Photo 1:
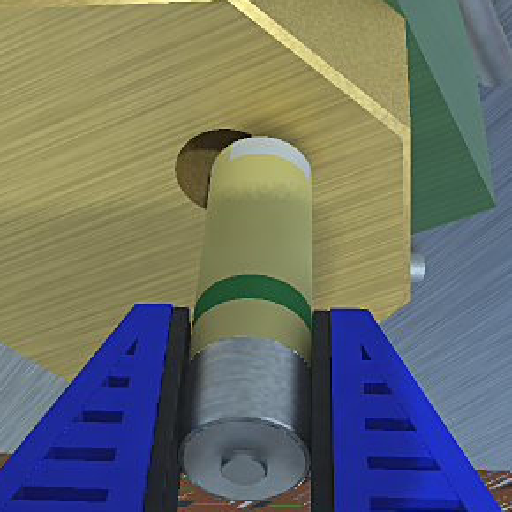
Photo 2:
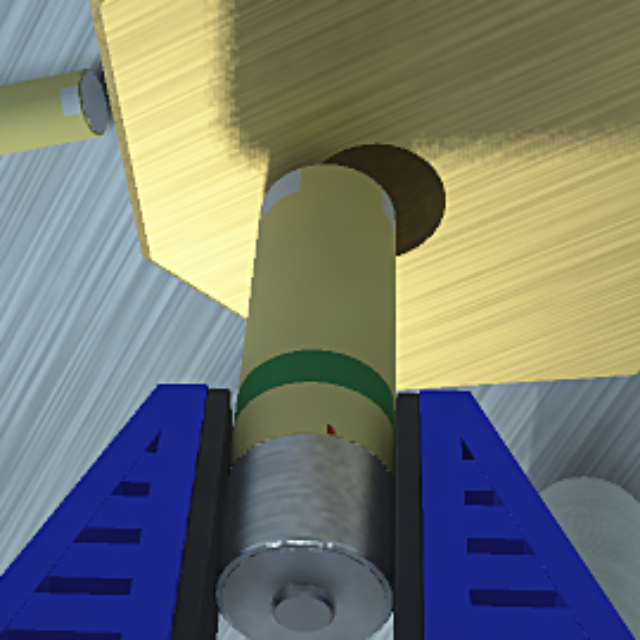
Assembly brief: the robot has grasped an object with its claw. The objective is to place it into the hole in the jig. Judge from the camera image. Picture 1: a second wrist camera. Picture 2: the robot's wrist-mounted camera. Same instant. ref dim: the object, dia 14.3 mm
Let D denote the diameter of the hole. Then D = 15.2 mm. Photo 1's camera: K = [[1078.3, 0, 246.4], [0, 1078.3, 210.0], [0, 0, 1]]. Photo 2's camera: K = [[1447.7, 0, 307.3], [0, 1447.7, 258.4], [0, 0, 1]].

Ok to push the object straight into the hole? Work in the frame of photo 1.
Not yet. Tilt the object's tail end 2 degrees left, pivoting on its tip. Shift the object 5 mm left and 1 mm to the far side. Then slide it straight in.
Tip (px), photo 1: [261, 176]
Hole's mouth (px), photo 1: [227, 173]
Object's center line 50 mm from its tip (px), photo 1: [244, 461]
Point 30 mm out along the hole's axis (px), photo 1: [202, 320]
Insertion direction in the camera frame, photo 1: [0.09, -0.62, 0.78]
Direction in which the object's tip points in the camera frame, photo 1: [0.05, -0.62, 0.78]
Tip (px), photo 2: [327, 218]
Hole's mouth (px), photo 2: [374, 203]
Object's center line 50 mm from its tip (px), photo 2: [303, 601]
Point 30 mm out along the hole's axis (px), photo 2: [384, 402]
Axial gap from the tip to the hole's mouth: 1 mm
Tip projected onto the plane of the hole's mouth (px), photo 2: [327, 209]
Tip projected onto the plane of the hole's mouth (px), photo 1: [262, 170]
